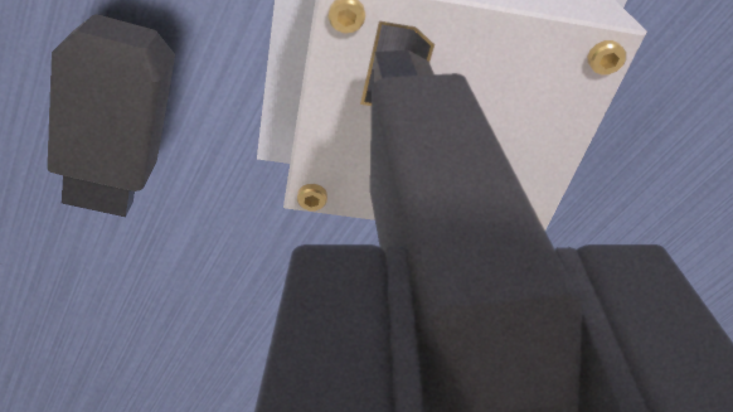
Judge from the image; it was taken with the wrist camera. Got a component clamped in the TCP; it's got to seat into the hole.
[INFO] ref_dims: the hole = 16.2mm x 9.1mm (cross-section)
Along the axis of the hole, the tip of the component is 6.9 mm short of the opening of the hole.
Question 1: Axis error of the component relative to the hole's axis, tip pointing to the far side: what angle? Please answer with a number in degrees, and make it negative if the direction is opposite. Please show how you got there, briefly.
If it were straight, the component would be seen about 34° from end-on
It's seen about 37° from end-on
Its back end leans 37 - 34 = 3° to the far side, so its tip points to the near side
Answer: -3
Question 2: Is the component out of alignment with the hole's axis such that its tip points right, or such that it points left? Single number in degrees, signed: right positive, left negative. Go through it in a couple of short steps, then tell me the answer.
Tip at [400, 90]
30 mm back along its center line: [446, 238]
If it were straight, that would be at [417, 235]
The difference has a component of 28.7 px right
At about 8.63 px/mm, that's 28.7 / 8.63 = 3.3 mm
Its back end leans asin(3.3 / 30) = 6° that way, so its tip points left
Answer: -6
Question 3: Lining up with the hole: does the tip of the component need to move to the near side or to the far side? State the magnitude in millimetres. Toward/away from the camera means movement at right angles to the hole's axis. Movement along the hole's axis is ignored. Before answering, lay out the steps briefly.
Tip at [400, 90], hole at [398, 68]
Gap along the axis ≈ 6.9 mm
Pushed straight in, it lands at [397, 68]
Its miss has a component of 0.2 px to the near side
Scale that way ≈ 4.82 px/mm
Offset = 0.2 / 4.82 = 0.0 mm
Answer: 0.0 mm
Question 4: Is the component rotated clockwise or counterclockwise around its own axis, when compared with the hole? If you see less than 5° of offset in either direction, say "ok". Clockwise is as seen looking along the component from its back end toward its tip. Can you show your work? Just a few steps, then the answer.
Across its tip, its midline runs from [373, 92] to [426, 88]
Matched to the hole, that would run from [374, 88] to [425, 92]
So it's rolled about 10° counterclockwise
Answer: Counterclockwise
